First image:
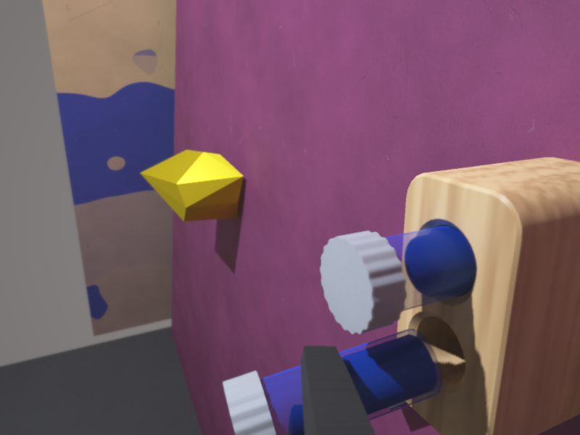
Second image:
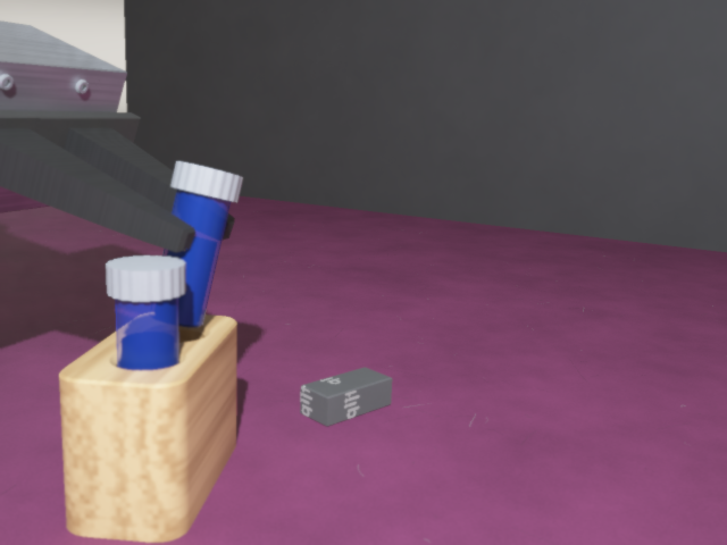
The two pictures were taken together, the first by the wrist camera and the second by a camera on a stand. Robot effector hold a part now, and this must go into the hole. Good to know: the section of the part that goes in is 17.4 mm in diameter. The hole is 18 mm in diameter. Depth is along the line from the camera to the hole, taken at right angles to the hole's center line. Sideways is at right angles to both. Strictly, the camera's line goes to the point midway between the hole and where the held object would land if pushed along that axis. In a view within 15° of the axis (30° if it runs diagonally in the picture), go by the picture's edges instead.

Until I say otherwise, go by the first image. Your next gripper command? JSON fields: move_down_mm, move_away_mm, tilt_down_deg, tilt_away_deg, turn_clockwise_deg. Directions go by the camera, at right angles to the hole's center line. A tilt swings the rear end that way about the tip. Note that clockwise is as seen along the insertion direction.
{"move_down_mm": -1.2, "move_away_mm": -0.2, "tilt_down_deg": -1, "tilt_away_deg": -14, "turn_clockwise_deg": 0}
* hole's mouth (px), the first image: [434, 351]
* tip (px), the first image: [425, 360]
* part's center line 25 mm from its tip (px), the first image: [335, 392]
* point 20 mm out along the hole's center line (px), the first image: [371, 373]
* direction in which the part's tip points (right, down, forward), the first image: [0.95, -0.26, 0.20]
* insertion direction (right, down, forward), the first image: [0.90, -0.14, 0.41]
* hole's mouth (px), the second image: [176, 332]
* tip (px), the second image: [175, 321]
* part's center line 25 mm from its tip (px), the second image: [192, 247]
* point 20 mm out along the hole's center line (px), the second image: [176, 272]
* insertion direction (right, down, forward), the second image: [-0.04, 0.98, 0.22]
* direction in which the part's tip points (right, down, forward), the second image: [-0.23, 0.97, 0.05]
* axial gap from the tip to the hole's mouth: 3 mm
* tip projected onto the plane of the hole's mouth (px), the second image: [175, 331]
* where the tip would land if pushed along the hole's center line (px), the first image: [435, 356]
